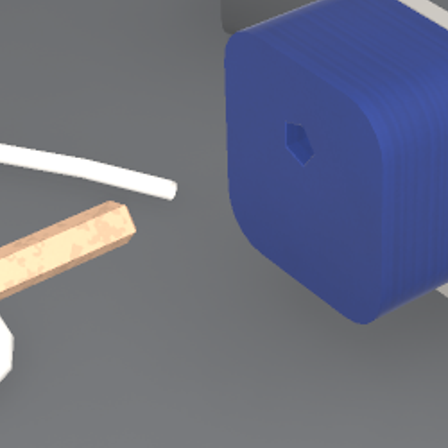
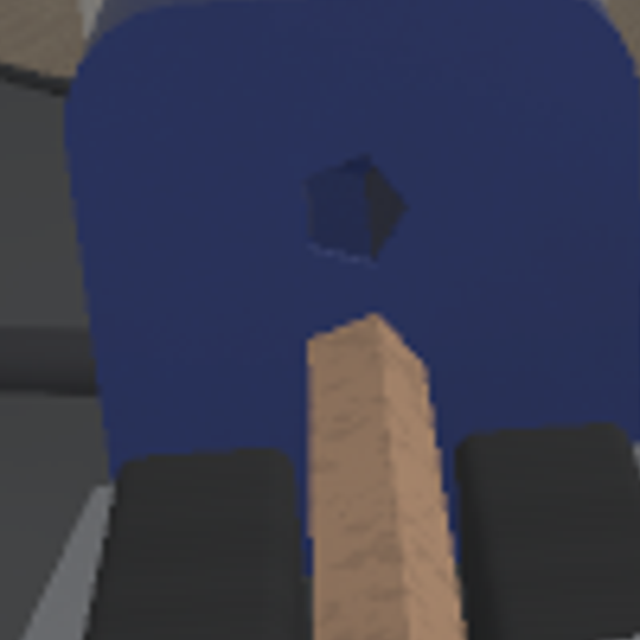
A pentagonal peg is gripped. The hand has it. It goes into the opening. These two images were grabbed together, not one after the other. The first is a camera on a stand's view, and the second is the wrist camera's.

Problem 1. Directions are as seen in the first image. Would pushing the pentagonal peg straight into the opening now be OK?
Yes. It's lined up and straight, so slide it straight in.
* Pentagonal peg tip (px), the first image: (124, 219)
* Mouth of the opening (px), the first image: (298, 143)
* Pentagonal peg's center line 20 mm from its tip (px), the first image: (30, 260)
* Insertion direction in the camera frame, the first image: [0.73, -0.34, 0.59]
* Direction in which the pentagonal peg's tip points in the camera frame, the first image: [0.73, -0.34, 0.59]
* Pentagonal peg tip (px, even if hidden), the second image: (361, 369)
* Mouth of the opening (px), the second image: (351, 211)
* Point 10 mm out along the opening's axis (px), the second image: (354, 244)
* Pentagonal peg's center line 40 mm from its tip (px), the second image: (380, 602)
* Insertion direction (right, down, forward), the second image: [-0.07, -0.48, 0.87]
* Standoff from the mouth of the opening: 40.6 mm
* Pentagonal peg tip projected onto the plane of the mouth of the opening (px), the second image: (350, 214)
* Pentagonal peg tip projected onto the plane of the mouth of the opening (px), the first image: (297, 144)
